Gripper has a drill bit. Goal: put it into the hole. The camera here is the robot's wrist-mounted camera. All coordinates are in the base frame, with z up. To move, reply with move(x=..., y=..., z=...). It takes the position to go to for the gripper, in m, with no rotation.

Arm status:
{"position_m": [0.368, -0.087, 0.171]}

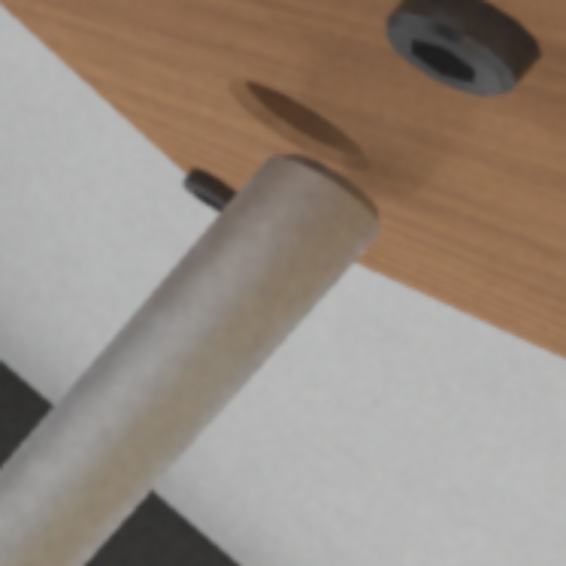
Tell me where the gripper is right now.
[0.368, -0.087, 0.171]
